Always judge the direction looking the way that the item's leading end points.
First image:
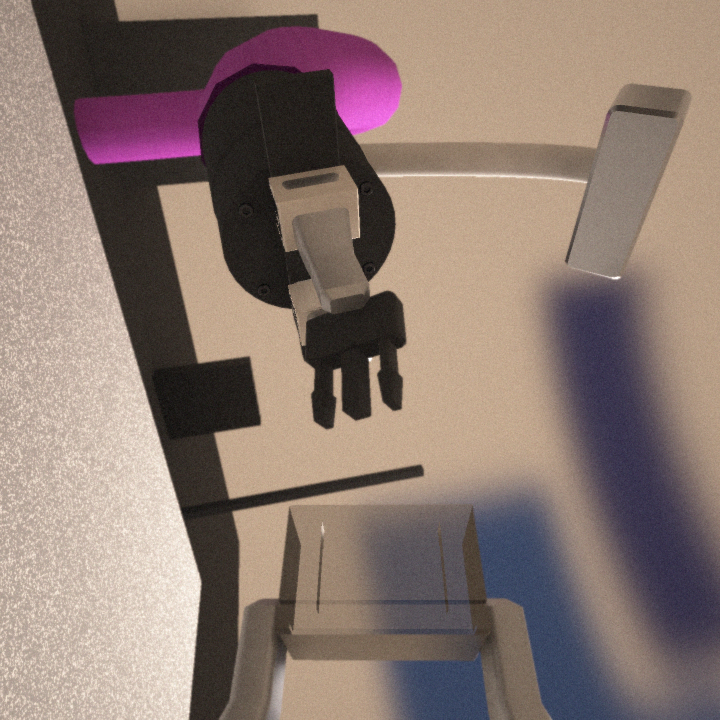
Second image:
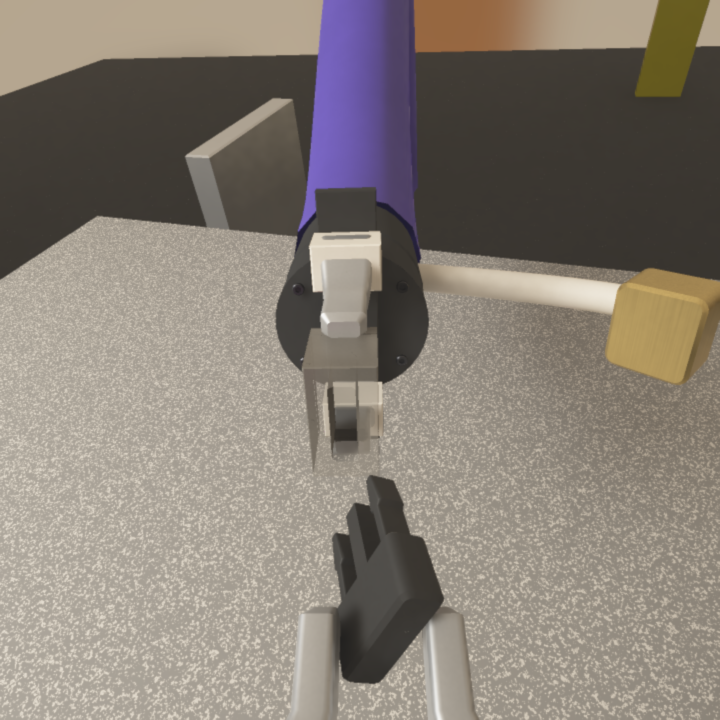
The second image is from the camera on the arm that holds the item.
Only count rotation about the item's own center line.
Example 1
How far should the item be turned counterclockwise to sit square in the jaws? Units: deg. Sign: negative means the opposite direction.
27
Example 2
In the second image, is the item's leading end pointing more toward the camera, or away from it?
Away
